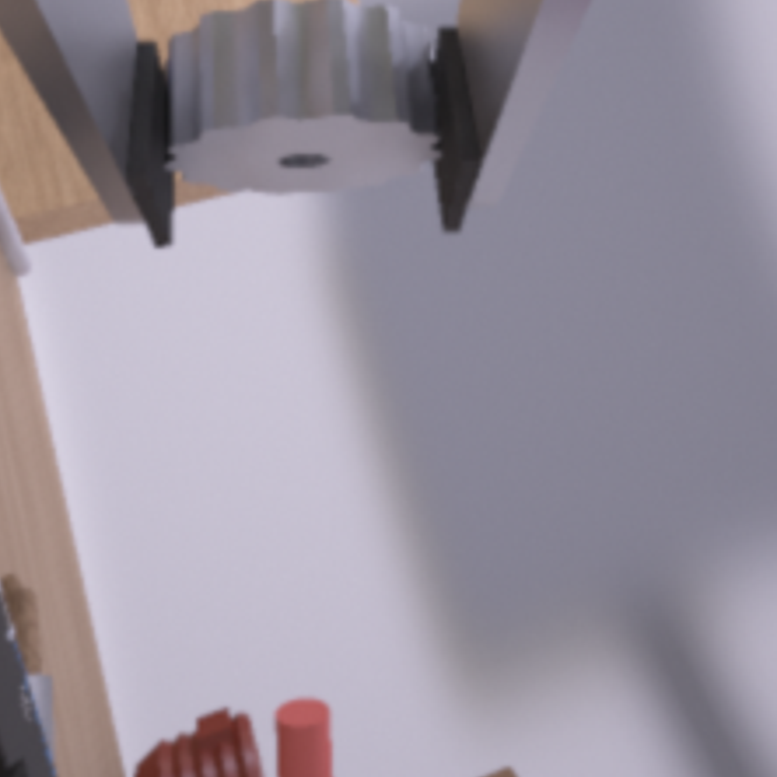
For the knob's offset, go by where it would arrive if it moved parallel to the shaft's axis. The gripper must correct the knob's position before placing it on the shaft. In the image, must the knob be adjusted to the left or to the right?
To the left
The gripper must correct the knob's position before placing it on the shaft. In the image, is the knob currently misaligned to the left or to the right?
To the right
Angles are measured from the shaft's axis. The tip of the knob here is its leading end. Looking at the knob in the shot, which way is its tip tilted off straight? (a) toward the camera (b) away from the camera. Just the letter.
a
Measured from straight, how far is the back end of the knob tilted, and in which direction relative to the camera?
8°, away from the camera
